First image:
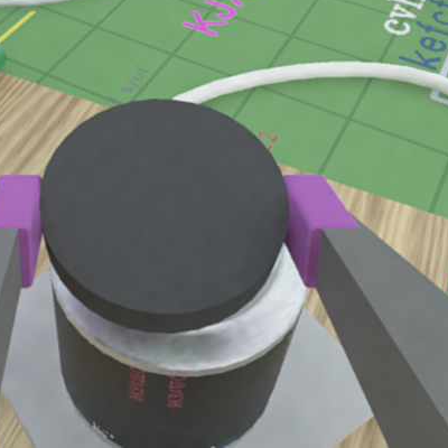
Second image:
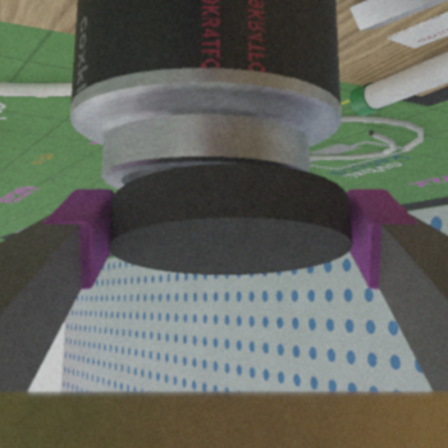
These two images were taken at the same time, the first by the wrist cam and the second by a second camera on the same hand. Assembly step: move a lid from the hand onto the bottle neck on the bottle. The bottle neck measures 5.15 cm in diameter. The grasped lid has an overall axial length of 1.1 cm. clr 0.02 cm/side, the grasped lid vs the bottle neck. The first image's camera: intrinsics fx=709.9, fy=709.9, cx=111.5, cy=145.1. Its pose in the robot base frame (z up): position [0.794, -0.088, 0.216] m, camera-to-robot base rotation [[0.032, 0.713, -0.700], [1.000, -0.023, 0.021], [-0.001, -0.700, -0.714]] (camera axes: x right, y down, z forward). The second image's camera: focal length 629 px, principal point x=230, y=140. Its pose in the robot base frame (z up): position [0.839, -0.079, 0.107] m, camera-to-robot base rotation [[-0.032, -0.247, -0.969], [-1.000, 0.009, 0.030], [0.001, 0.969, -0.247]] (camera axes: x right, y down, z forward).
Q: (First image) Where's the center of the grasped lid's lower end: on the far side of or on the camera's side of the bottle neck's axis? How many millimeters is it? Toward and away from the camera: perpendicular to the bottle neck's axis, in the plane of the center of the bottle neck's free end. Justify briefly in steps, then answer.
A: The first image: leading end at x=161, y=220, bottle neck at x=182, y=214
The second image: leading end at x=230, y=204, bottle neck at x=206, y=183
Let g be the gap along the axis, d the offset away from the first image's camera, and s the offset to the right in the first image
s ≈ -4.9 mm
In the first image it looks -1.9 mm out along the axis: 0.63 g + 0.77 d + 0.02 s = -1.9
In the second image it looks 5.1 mm out along the axis: 0.98 g + 0.18 d - 0.02 s = 5.1
Solving: g = 6.5 mm, d = -7.7 mm
Answer: camera's side, 7.7 mm
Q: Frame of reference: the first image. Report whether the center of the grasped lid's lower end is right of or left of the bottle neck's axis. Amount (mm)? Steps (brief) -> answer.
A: Leading end at x=161, y=220, bottle neck at x=182, y=214
Gap along the axis ≈ 6.5 mm
Pushed straight on, it lands at x=159, y=237
Its miss has a component of 20.3 px left
Scale that way ≈ 4.13 px/mm
Offset = 20.3 / 4.13 = 4.9 mm
Answer: left, 4.9 mm
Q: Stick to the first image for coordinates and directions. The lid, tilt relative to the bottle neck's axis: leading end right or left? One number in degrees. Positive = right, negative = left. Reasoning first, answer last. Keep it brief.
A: Leading end at x=161, y=220
10 mm back along its center line: x=163, y=197
If it were straight, that would be at x=163, y=192
The difference has a component of 0.5 px right
At about 4.51 px/mm, that's 0.5 / 4.51 = 0.1 mm
Its rear end leans asin(0.1 / 10) = 1° that way, so its leading end points left
Answer: -1
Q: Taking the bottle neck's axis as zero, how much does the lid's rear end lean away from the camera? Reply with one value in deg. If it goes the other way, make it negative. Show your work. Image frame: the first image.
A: If it were straight, the lid would be seen about 39° from end-on
It's seen about 30° from end-on
Its rear end leans 39 - 30 = 9° towards the camera, so its leading end points away from the camera
Answer: -9
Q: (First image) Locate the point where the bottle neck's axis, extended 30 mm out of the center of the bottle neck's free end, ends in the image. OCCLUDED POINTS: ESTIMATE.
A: x=192, y=126
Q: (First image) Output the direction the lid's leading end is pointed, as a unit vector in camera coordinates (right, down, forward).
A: [0.01, 0.58, 0.81]
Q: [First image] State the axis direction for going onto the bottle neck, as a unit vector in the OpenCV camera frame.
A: [0.00, 0.70, 0.71]
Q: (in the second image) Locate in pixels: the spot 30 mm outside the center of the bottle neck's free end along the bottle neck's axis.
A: x=205, y=307
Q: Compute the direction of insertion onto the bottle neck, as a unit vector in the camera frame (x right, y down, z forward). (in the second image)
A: [0.00, -0.97, 0.25]
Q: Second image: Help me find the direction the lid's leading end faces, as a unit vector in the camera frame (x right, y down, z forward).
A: [-0.01, -0.92, 0.39]
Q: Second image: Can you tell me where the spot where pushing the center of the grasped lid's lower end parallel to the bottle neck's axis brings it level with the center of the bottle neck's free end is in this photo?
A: x=230, y=177
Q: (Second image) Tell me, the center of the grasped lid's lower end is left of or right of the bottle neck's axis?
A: right
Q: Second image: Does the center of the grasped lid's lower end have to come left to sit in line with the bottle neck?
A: yes
